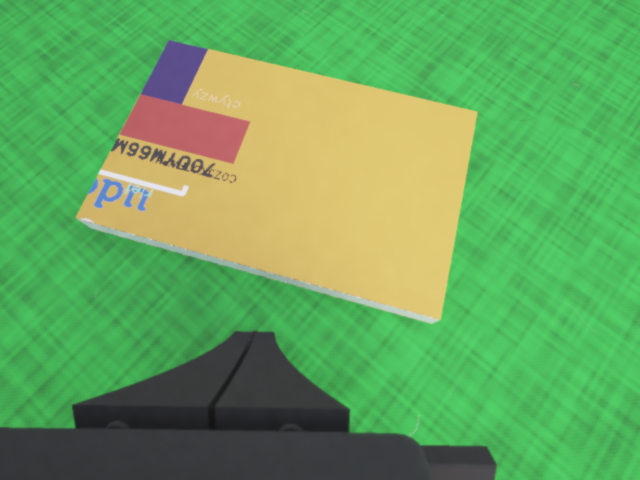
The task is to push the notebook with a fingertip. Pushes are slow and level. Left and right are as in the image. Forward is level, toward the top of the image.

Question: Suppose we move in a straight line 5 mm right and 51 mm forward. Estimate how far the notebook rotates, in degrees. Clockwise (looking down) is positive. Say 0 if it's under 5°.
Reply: 0

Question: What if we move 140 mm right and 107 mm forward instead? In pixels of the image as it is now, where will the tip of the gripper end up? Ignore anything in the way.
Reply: (582, 91)

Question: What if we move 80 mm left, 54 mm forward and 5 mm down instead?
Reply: (67, 203)
